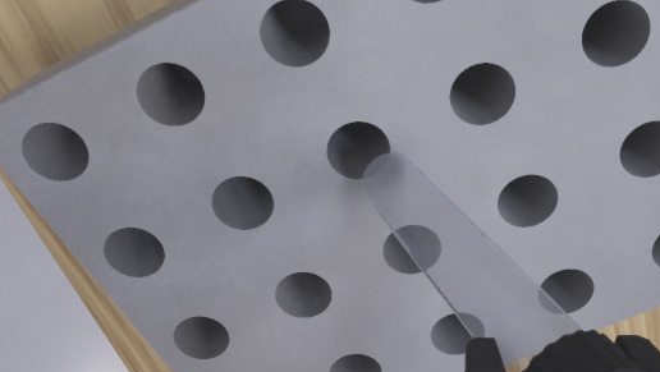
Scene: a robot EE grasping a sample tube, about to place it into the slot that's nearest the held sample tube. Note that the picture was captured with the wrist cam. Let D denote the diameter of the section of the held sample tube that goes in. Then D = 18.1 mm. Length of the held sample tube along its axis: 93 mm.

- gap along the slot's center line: 7.3 mm
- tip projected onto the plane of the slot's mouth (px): (385, 166)
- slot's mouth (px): (358, 151)
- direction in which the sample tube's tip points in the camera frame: [-0.35, -0.40, 0.85]
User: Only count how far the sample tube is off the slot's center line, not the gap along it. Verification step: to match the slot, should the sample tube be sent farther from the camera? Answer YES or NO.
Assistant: NO
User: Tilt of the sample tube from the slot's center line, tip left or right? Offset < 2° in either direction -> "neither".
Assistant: left
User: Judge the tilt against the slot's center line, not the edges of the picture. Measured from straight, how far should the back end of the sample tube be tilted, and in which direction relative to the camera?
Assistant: 3°, toward the camera
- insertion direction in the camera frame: [-0.03, -0.41, 0.91]
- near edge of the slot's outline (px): (354, 121)
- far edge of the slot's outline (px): (362, 179)
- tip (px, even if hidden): (387, 177)
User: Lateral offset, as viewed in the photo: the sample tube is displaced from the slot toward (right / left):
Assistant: Right
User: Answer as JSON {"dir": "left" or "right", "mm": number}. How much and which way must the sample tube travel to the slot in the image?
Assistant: {"dir": "left", "mm": 7.8}
